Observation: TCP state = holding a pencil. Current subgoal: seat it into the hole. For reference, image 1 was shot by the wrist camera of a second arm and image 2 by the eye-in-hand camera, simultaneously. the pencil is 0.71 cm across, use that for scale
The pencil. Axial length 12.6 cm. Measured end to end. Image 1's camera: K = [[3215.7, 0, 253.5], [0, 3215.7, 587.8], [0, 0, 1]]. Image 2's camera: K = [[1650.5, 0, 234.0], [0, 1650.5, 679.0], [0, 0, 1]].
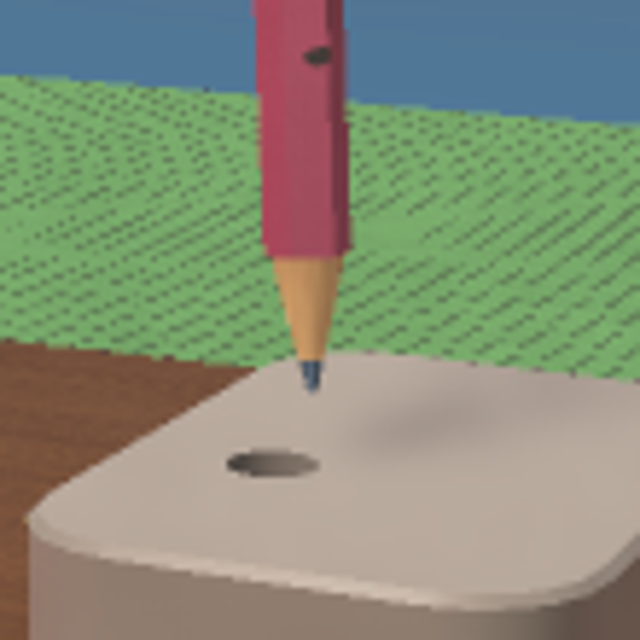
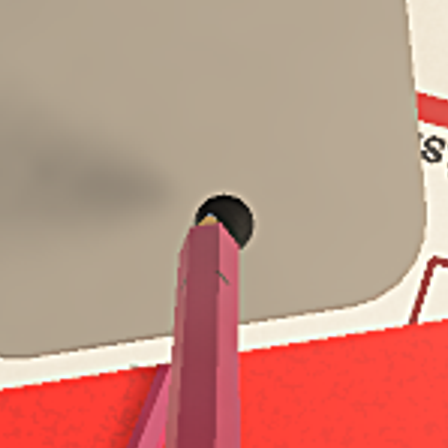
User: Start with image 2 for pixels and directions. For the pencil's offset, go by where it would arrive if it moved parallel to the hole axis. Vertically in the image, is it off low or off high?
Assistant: High
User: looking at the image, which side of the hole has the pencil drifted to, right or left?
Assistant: left
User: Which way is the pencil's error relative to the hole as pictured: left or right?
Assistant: Left
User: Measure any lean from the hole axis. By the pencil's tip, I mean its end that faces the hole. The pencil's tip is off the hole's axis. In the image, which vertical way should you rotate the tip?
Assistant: Down
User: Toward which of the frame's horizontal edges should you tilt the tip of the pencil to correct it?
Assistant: Toward the bottom edge
